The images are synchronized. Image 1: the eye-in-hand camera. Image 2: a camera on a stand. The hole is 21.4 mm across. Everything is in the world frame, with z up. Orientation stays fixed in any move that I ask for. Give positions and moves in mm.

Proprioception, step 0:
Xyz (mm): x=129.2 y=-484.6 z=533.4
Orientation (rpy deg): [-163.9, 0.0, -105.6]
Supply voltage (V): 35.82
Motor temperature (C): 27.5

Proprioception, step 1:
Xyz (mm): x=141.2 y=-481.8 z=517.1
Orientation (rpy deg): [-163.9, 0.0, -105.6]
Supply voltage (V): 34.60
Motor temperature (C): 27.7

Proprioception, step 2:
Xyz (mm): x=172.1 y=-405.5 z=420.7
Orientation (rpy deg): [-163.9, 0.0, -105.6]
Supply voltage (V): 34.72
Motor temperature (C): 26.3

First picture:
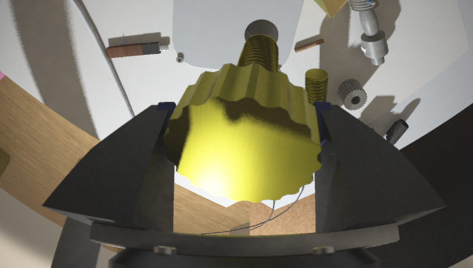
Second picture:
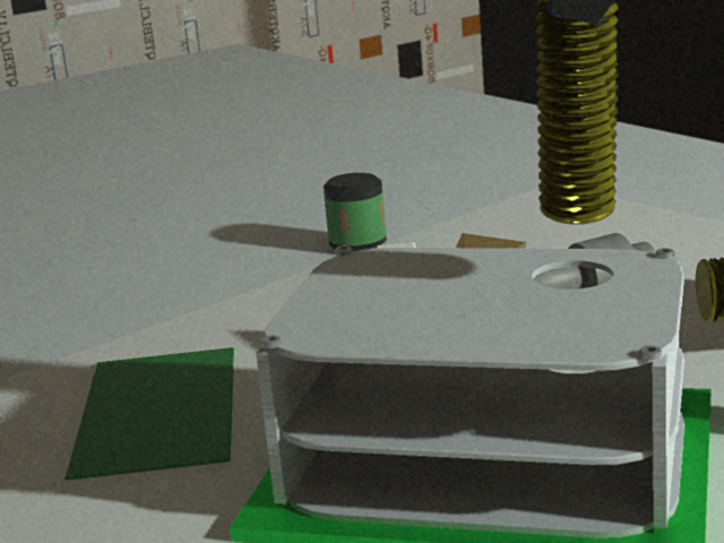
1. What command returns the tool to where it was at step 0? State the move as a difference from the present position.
x=-42.9 y=-79.1 z=112.7
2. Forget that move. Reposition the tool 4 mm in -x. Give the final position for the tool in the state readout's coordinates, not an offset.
x=168.1 y=-405.5 z=420.7
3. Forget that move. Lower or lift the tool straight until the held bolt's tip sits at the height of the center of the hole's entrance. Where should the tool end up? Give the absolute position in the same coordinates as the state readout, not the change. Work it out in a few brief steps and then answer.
Now at x=172.1 y=-405.5 z=420.7
Move by x=0.0 y=0.0 z=-18.6
x: 172.1 + 0.0 = 172.1
y: -405.5 + 0.0 = -405.5
z: 420.7 - 18.6 = 402.1
Answer: x=172.1 y=-405.5 z=402.1
